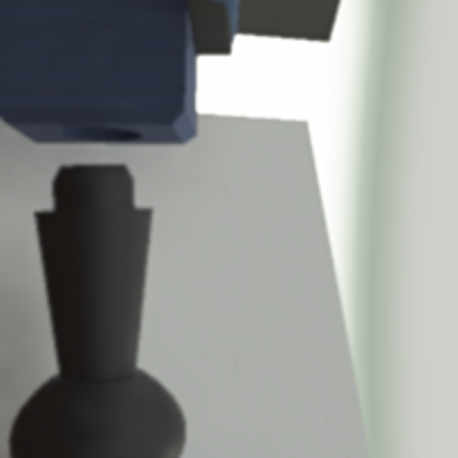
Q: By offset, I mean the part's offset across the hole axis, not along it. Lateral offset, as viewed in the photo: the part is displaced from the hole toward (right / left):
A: Left
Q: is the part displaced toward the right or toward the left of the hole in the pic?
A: toward the left
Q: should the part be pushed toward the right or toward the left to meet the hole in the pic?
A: toward the right
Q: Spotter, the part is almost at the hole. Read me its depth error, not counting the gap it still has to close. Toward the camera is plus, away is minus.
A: +5.1 mm
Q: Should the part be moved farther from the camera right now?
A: Yes
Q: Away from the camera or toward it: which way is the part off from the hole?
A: toward
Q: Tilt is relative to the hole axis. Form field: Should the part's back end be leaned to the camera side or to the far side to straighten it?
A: The back end should be leaned 5° to the camera side.
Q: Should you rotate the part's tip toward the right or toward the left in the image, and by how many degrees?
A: Toward the right, 3°
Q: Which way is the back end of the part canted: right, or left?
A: It's canted right.
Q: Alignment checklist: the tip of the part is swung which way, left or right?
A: left
